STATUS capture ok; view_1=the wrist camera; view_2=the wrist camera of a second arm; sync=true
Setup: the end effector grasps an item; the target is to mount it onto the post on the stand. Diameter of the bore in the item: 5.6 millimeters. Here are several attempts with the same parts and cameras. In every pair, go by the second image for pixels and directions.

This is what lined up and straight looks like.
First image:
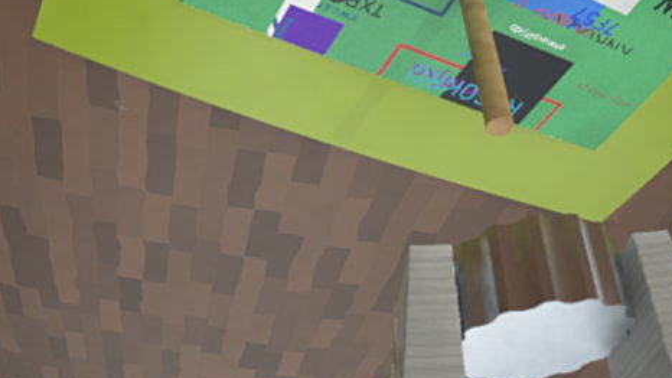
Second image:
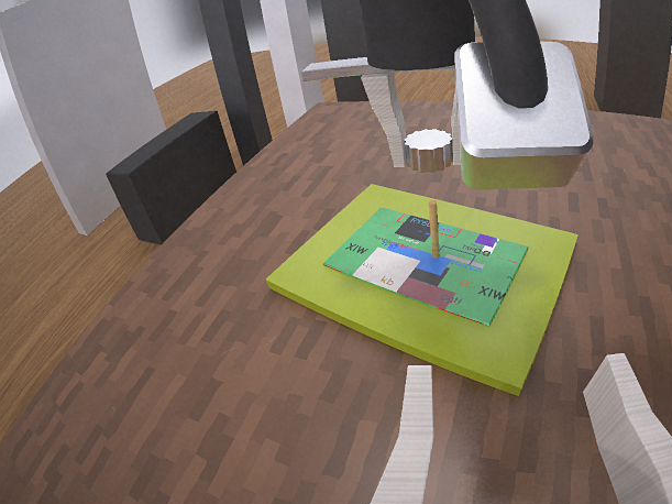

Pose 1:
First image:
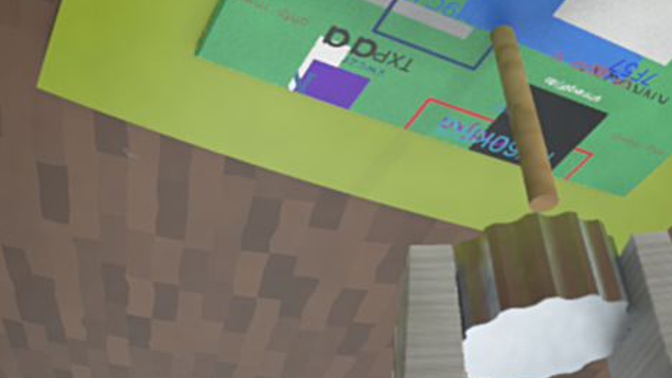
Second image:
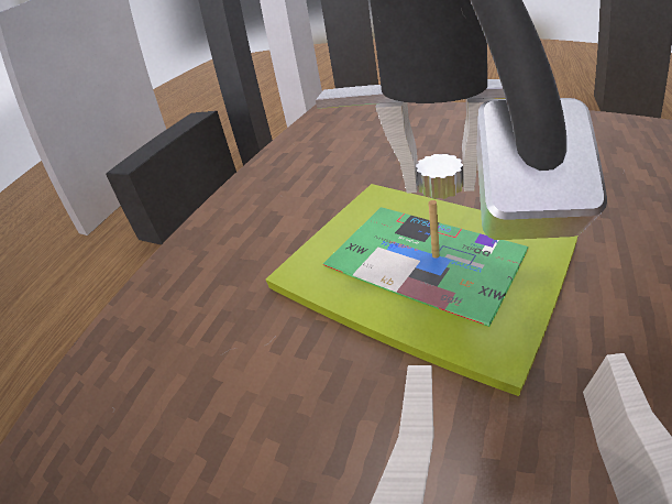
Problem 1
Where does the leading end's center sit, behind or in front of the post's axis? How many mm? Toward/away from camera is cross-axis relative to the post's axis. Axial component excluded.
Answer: In front, 2.6 mm
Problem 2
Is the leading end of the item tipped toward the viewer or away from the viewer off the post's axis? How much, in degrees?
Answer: Away, 2°
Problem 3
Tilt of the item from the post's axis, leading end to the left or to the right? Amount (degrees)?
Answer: Right, 1°
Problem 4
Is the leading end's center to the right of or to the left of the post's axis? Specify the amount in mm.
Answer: Right, 5.7 mm
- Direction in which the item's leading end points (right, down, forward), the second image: [0.11, 0.79, 0.60]

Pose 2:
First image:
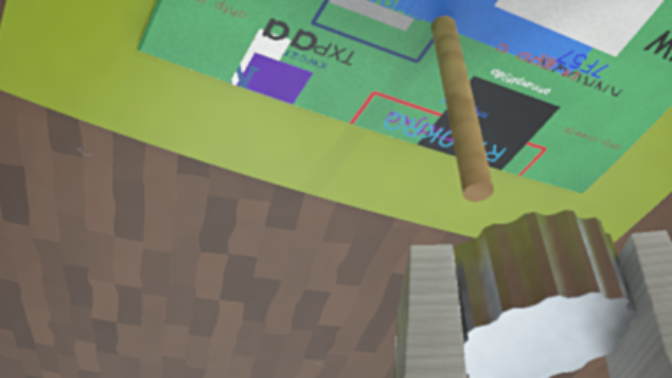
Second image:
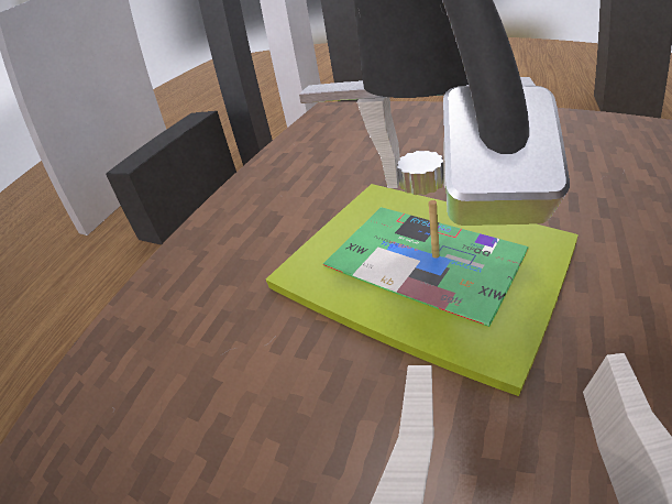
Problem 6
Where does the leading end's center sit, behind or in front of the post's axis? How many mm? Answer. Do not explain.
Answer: Behind, 0.5 mm
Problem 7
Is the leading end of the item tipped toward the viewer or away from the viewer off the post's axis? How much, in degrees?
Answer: Away, 1°
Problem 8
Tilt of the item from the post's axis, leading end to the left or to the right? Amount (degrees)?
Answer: Right, 2°
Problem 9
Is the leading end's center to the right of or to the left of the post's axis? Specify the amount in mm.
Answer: Left, 5.4 mm
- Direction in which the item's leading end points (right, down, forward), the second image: [0.12, 0.79, 0.60]

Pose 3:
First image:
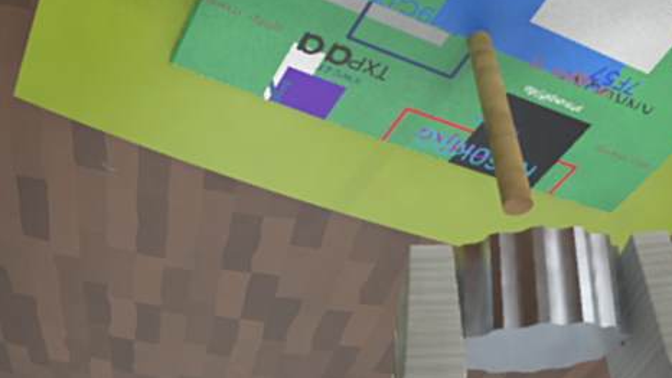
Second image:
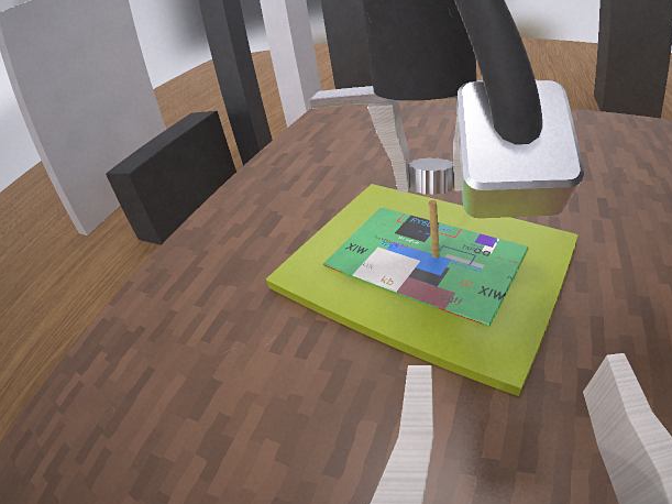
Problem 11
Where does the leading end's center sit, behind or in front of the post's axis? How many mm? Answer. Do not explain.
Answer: In front, 0.1 mm
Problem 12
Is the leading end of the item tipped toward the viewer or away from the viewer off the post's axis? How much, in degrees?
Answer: Toward, 12°
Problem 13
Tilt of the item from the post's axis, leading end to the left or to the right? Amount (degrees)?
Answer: Left, 4°
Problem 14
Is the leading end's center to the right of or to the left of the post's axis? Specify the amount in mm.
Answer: 0.0 mm
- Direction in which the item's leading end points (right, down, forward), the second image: [0.02, 0.92, 0.40]

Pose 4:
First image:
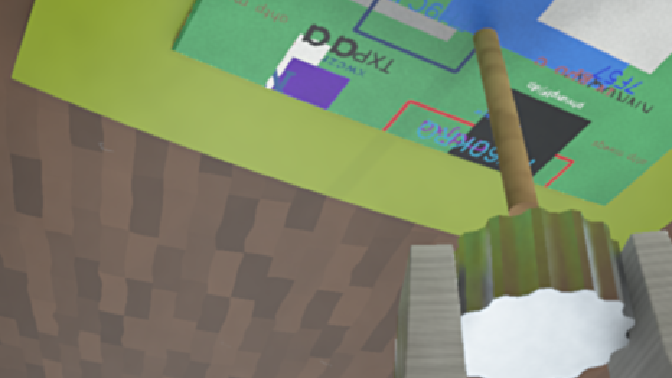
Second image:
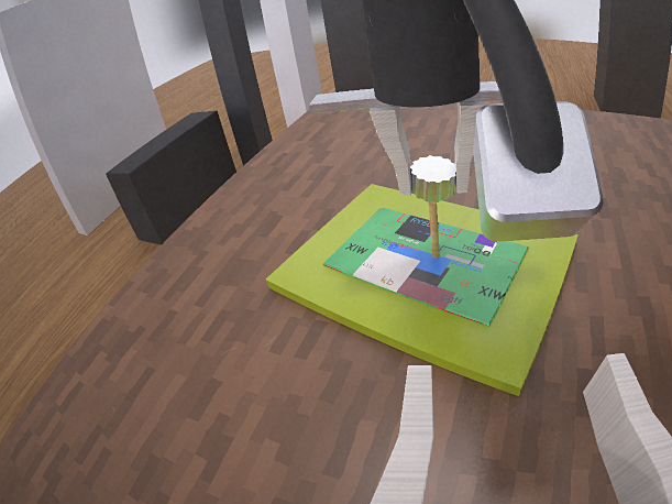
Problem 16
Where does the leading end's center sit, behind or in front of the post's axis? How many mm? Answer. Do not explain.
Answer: In front, 1.3 mm
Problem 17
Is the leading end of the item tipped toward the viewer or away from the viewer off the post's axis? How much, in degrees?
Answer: Away, 5°
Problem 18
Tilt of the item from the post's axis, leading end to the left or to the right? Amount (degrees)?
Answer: Left, 6°
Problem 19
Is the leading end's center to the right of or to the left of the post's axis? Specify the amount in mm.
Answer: Right, 0.9 mm
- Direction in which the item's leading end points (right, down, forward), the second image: [0.00, 0.75, 0.66]
